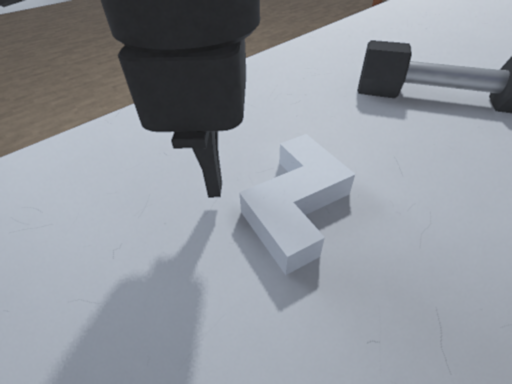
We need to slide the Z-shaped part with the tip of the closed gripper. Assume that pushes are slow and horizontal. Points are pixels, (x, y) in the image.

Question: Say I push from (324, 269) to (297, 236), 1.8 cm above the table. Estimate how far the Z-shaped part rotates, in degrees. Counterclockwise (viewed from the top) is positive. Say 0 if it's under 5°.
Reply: -9
